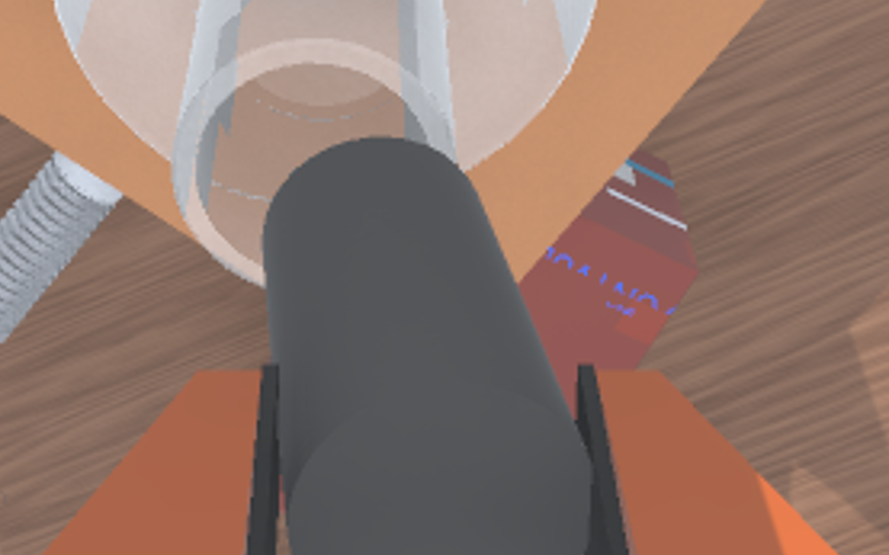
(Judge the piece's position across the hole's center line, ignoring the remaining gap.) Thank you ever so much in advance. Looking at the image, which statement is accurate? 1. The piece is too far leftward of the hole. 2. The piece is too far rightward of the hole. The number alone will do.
2

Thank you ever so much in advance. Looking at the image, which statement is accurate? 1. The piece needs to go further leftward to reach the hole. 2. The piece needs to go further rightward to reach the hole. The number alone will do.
1

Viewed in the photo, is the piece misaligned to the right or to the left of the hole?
Right

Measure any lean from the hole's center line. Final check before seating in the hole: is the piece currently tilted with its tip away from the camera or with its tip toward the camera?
It is tilted with its tip 3° toward the camera.

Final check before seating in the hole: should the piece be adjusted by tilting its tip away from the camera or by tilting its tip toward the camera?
It should be adjusted by tilting its tip 3° away from the camera.

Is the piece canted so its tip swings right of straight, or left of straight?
Left

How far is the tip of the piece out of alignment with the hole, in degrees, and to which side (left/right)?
7 degrees, left

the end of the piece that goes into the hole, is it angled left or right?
left
